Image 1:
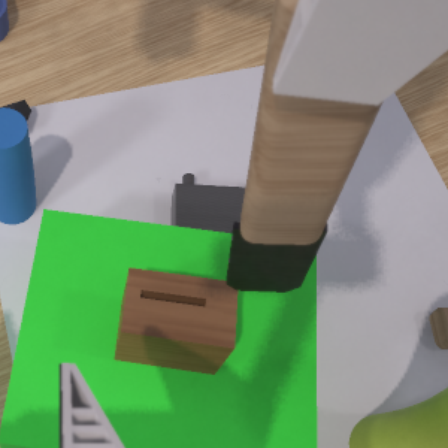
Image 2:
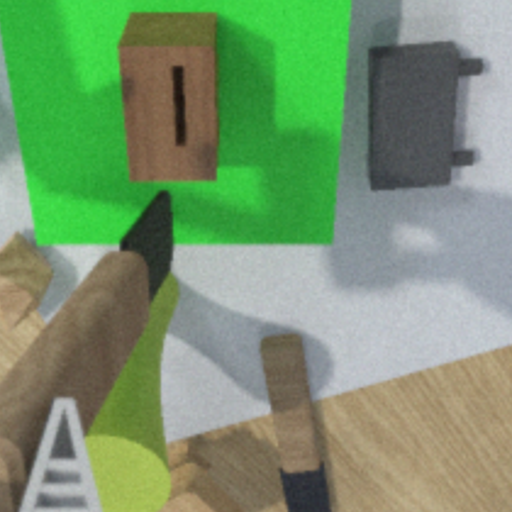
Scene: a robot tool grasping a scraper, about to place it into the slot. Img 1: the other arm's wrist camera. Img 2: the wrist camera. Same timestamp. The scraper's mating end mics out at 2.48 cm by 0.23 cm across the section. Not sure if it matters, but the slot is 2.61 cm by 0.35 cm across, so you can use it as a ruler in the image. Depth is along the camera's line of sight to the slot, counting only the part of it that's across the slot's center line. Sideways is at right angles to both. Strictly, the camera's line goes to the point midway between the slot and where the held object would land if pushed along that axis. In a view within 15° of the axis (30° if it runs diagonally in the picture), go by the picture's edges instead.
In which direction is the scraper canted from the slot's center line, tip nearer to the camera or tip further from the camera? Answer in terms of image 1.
Further
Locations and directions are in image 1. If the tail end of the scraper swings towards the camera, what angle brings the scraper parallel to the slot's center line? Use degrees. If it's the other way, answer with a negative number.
-11
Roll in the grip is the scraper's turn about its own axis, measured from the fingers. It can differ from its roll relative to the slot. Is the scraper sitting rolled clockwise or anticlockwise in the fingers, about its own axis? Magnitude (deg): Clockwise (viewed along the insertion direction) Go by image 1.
Anticlockwise, 1°
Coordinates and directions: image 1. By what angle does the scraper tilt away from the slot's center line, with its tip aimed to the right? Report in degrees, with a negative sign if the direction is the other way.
+7
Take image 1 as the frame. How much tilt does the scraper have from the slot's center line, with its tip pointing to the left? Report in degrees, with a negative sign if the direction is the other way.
-7
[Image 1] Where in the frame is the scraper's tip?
(260, 290)
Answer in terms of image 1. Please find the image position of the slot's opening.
(173, 298)
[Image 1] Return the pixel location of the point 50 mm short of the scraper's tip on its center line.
(277, 232)
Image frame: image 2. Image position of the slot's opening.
(179, 107)
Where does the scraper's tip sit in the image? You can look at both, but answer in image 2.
(171, 221)
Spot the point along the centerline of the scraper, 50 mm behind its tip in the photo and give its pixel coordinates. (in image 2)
(131, 281)
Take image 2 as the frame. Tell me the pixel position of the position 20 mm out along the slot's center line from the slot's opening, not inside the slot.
(175, 133)
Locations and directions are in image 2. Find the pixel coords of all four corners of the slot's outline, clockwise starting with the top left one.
(171, 65), (183, 65), (186, 146), (175, 146)
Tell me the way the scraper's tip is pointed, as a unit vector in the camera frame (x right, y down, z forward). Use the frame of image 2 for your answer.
[0.13, -0.44, 0.89]
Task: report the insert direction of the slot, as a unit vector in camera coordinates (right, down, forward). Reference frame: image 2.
[0.00, -0.60, 0.80]
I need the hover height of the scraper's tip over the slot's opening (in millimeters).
22.1 mm
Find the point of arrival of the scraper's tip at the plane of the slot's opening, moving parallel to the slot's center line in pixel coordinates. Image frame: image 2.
(175, 189)
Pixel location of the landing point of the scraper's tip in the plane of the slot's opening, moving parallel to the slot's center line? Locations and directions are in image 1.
(243, 313)
